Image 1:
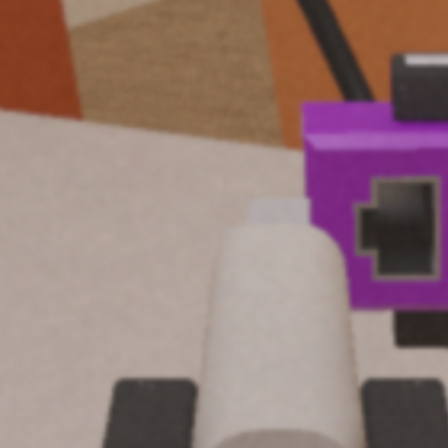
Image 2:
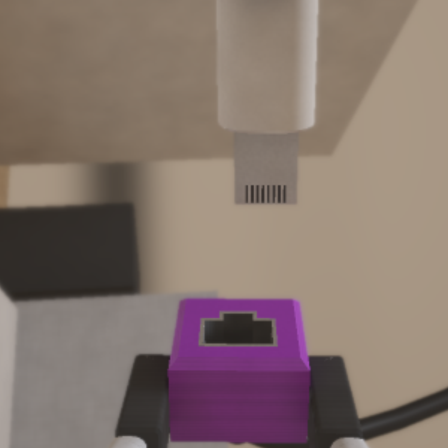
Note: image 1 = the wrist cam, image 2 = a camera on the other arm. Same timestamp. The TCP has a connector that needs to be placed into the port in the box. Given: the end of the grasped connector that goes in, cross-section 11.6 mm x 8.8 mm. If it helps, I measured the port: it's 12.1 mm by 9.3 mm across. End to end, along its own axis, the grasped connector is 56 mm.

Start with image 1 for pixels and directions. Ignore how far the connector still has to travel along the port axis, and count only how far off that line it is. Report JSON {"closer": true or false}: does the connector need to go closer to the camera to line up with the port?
{"closer": false}

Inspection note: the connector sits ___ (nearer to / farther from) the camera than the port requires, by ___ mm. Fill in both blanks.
Nearer to, 6.5 mm

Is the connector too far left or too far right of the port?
left

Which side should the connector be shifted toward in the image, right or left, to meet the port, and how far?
Right, 15.2 mm
